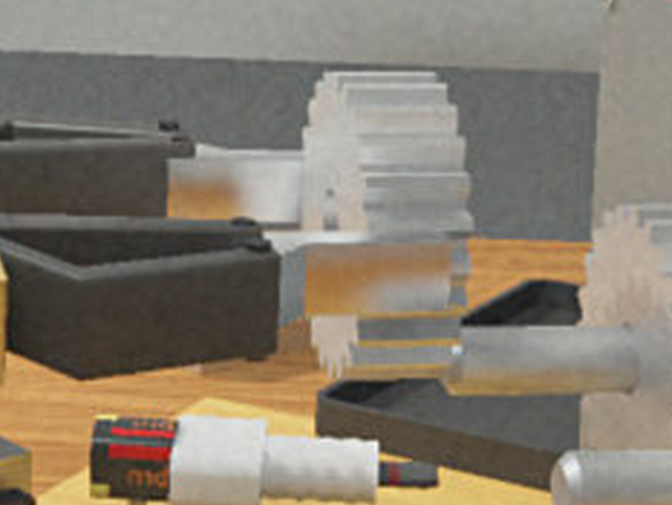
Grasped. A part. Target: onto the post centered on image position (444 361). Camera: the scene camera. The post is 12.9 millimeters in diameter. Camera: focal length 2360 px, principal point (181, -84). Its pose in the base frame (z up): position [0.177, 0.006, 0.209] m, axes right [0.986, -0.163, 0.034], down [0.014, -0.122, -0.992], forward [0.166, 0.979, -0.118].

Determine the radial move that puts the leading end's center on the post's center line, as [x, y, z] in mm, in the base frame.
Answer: [0.0, -13.4, -23.7]
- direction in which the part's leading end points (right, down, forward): [0.99, 0.01, 0.17]
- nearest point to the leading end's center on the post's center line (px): (442, 362)
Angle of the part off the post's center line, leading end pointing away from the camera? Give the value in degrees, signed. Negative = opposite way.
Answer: 0
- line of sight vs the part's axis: 74°
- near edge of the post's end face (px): (450, 362)
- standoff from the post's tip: 0 mm
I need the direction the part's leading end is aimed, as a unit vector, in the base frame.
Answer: [1.00, 0.00, 0.00]
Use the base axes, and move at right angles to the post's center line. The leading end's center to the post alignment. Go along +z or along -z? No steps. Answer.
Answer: -z
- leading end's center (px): (429, 223)
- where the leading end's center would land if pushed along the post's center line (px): (431, 223)
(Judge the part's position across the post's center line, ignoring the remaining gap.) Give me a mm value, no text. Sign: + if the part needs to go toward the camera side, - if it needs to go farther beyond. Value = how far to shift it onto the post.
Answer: 6
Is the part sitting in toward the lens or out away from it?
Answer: out
